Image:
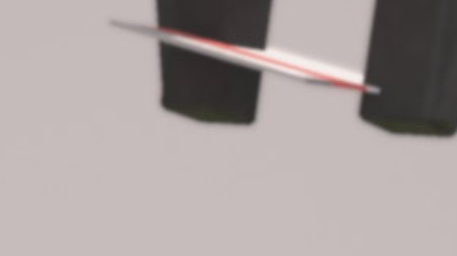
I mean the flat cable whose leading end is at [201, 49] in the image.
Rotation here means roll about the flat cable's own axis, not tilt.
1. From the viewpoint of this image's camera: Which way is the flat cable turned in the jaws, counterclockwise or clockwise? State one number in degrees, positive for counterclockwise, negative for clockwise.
-12

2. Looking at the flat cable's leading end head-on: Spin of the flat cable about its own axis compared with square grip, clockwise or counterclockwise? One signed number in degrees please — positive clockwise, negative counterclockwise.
12

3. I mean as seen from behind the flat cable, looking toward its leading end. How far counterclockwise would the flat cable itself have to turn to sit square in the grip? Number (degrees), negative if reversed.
-12
